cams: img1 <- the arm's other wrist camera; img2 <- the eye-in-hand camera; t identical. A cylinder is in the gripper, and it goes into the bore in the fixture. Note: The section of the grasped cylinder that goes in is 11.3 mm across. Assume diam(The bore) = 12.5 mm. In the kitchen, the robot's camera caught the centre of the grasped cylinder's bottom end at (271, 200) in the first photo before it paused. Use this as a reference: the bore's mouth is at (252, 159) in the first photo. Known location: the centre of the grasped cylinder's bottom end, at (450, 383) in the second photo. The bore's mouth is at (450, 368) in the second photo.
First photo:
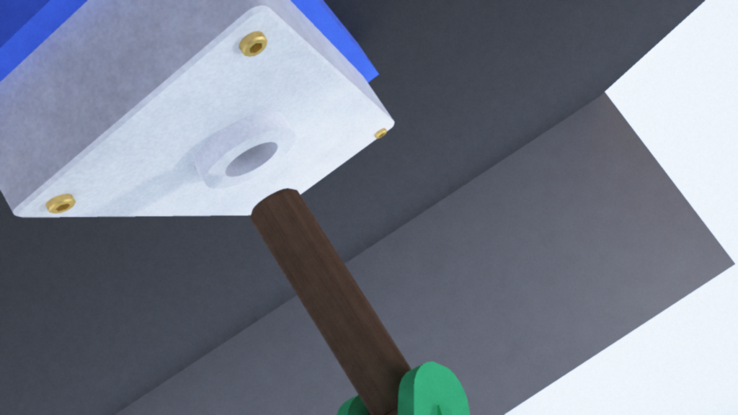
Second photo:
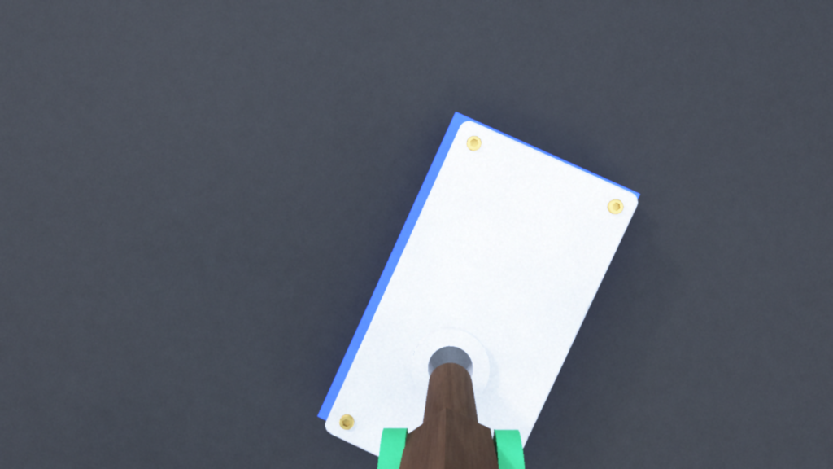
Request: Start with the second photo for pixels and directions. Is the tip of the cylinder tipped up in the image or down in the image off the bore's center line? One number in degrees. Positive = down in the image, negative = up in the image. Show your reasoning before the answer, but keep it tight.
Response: Tip at (450, 383)
50 mm back along its center line: (450, 462)
If it were straight, that would be at (450, 462)
The difference has a component of 0.0 px up in the image
At about 5.92 px/mm, that's 0.0 / 5.92 = 0.0 mm
Its rear end leans asin(0.0 / 50) = 0° that way
Answer: 0

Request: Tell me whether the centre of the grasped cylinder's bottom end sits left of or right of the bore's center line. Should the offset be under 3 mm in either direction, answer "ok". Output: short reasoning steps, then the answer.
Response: Tip at (450, 383), bore at (450, 368)
Gap along the axis ≈ 10.1 mm
Pushed straight in, it lands at (450, 373)
Its miss has a component of 0.0 px right
Scale that way ≈ 3.65 px/mm
Offset = 0.0 / 3.65 = 0.0 mm
Answer: ok

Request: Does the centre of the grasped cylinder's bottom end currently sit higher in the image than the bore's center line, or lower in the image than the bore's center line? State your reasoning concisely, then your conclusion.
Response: Tip at (450, 383), bore at (450, 368)
Gap along the axis ≈ 10.1 mm
Pushed straight in, it lands at (450, 373)
Its miss has a component of 5.5 px down in the image
Scale that way ≈ 3.63 px/mm
Offset = 5.5 / 3.63 = 1.5 mm
Answer: Lower
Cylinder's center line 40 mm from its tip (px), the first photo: (377, 369)
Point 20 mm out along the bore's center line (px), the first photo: (301, 238)
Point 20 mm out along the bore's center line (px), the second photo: (450, 388)
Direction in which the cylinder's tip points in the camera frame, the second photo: [0.05, -0.01, 1.00]
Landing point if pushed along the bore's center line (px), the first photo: (246, 160)

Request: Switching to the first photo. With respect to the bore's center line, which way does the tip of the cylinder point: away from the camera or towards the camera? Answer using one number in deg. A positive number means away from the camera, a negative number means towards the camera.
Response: 0
